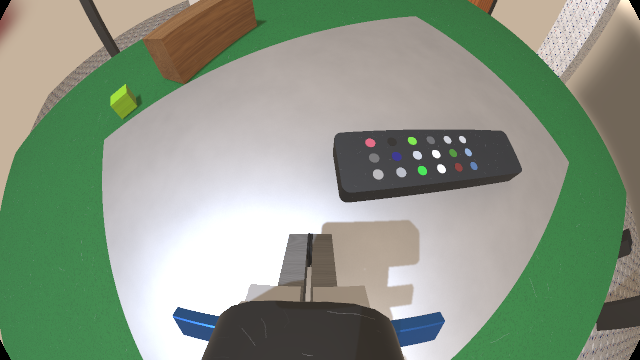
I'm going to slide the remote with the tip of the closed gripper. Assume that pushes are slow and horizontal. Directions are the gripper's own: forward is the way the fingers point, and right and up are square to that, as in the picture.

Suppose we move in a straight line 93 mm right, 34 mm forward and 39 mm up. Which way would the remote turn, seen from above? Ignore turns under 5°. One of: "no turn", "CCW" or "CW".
CW

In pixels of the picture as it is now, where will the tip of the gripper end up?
(436, 167)
